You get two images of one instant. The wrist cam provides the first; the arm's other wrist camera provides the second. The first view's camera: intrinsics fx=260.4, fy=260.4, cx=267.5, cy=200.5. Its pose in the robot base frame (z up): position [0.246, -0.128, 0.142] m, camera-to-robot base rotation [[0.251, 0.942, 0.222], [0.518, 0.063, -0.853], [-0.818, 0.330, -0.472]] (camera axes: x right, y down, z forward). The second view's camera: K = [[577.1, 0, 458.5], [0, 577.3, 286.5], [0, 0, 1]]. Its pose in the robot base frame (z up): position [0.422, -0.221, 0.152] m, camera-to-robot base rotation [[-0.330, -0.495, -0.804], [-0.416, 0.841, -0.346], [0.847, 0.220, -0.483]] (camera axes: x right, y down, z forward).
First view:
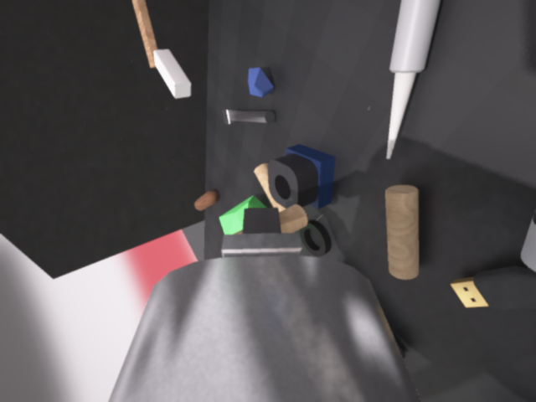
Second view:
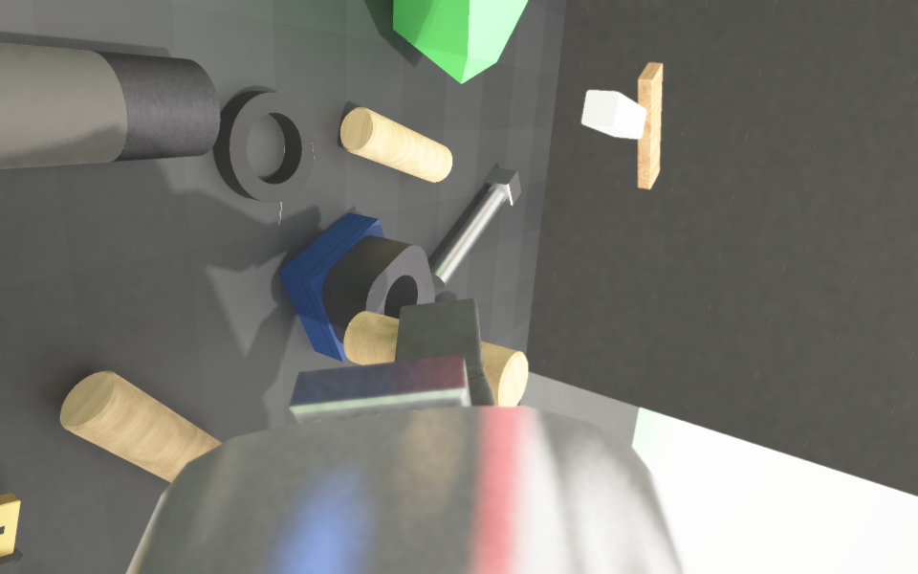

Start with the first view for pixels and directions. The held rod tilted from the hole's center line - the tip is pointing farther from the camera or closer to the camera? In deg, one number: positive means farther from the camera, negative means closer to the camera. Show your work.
If it were straight, the held rod would be seen about 57° from end-on
It's seen about 59° from end-on
Its tail end leans 59 - 57 = 2° farther from the camera, so its tip points closer to the camera
Final answer: -2
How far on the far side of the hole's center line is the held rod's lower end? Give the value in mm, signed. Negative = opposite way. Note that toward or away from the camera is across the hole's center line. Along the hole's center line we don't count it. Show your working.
The first view: tip at (300, 215), hole at (282, 187)
The second view: tip at (359, 336), hole at (401, 301)
Let g be the gap along the axis, d the offset away from the first view's camera, and s the offset downward in the first view
s ≈ 20.9 mm
In the first view it looks -4.3 mm out along the axis: 0.85 g + 0.53 d - 0.04 s = -4.3
In the second view it looks 12.5 mm across the axis (down is positive): -1.0 d - 0.05 s = 12.5
Solving: g = 4.4 mm, d = -13.5 mm
Final answer: -13.5
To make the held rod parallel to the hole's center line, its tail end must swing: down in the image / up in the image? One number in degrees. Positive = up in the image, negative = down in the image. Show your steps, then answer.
Tip at (300, 215)
10 mm back along its center line: (287, 221)
If it were straight, that would be at (287, 221)
The difference has a component of 0.4 px down in the image
At about 1.68 px/mm, that's 0.4 / 1.68 = 0.2 mm
Its tail end leans asin(0.2 / 10) = 1° that way, so its tip points up in the image
Final answer: 1
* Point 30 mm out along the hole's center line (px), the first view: (243, 202)
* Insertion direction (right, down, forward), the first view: [0.82, -0.33, 0.47]
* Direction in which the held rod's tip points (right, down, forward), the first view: [0.82, -0.36, 0.44]
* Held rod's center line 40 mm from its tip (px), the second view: (483, 373)
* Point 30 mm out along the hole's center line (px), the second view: (483, 325)
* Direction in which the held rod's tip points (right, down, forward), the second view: [-0.85, -0.18, 0.50]
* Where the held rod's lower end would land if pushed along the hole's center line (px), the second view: (348, 332)
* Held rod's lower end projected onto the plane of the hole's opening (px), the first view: (305, 212)
